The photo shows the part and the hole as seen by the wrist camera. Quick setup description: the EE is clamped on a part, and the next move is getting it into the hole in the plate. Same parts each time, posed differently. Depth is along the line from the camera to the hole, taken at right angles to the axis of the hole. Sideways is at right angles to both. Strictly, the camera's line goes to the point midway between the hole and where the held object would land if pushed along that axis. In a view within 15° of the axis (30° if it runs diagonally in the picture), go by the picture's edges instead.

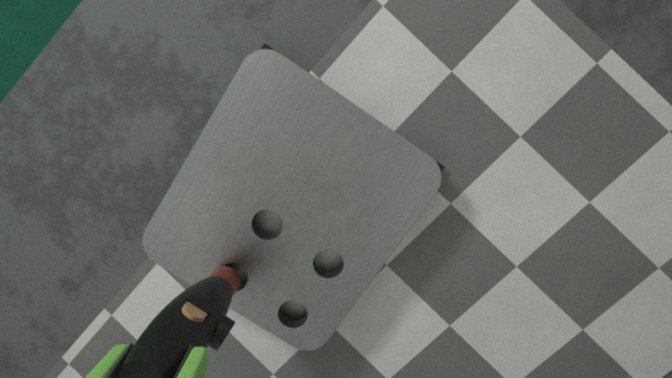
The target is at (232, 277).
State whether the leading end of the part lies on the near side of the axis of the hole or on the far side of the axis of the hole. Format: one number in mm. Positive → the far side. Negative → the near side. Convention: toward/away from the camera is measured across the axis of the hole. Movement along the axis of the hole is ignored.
2
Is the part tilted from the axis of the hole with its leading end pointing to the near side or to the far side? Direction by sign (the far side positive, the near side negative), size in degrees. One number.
-2

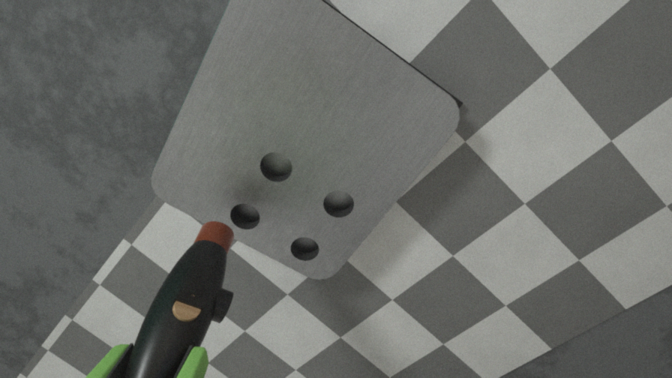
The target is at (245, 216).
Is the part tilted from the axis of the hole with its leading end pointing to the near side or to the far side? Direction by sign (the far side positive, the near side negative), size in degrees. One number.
-14

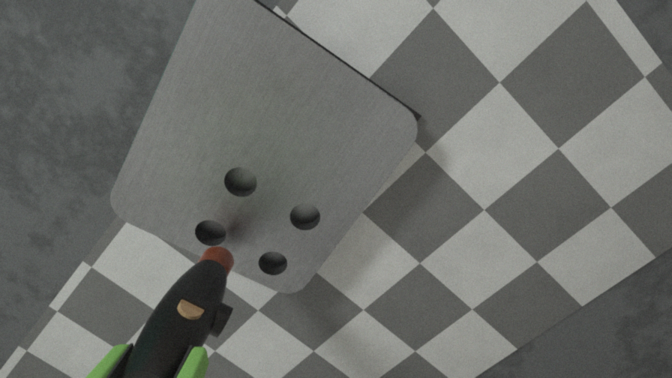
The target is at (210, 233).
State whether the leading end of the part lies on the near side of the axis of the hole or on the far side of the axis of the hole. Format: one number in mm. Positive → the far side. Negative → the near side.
4

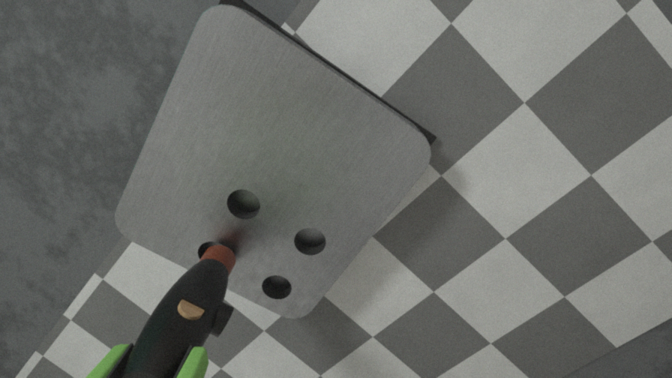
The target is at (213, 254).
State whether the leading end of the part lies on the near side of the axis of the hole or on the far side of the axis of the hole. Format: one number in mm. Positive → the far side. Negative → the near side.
-3
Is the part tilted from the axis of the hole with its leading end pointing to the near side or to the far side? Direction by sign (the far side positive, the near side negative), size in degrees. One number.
-1

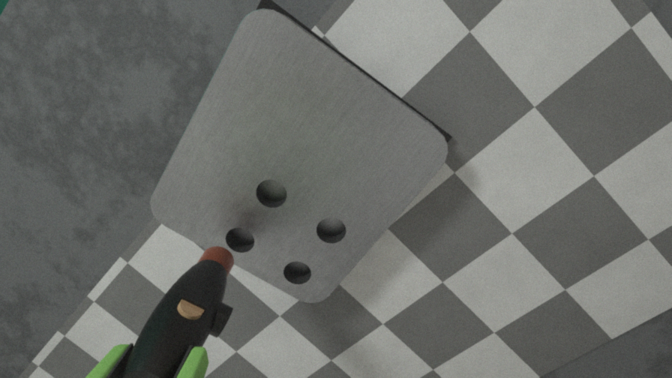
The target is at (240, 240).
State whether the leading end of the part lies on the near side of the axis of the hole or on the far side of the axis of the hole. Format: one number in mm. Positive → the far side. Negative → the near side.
4

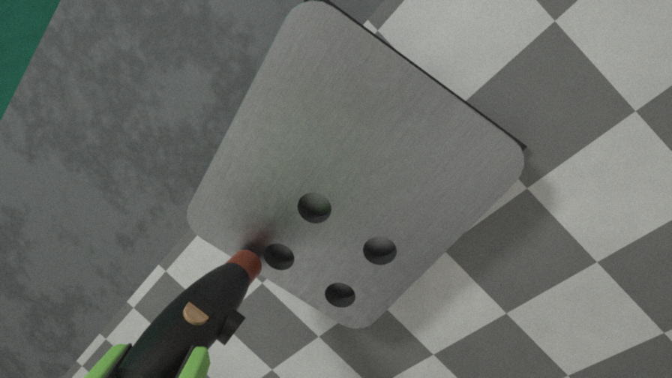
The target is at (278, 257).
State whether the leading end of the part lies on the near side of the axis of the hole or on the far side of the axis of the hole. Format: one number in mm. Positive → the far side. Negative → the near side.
9

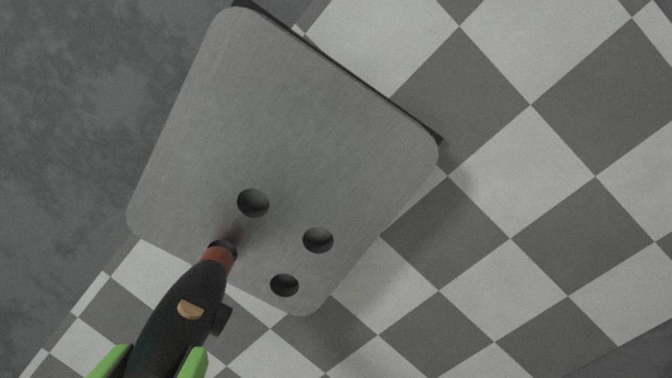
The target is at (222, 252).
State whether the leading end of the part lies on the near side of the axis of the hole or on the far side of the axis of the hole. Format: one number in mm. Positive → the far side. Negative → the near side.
0
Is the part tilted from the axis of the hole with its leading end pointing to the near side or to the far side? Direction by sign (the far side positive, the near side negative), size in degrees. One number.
0

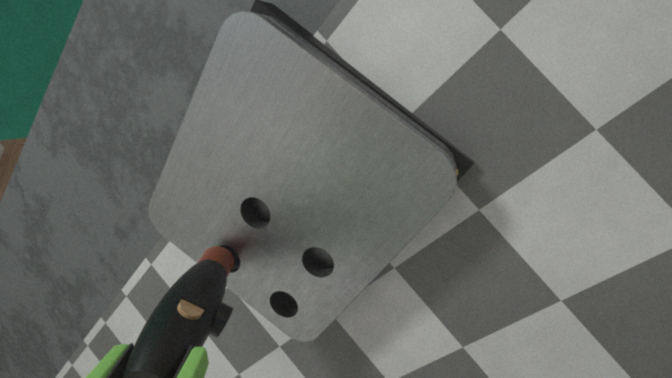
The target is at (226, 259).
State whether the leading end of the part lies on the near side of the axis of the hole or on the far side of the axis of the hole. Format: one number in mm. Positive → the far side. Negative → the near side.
1
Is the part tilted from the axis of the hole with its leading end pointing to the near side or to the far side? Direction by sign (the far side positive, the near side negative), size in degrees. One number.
10
